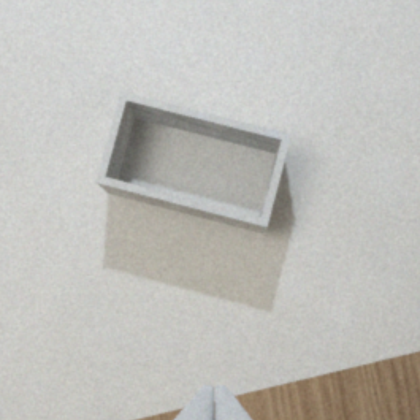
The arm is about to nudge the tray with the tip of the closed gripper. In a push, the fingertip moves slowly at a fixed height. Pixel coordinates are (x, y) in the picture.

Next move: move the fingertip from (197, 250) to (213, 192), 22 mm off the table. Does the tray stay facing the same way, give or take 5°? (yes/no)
no
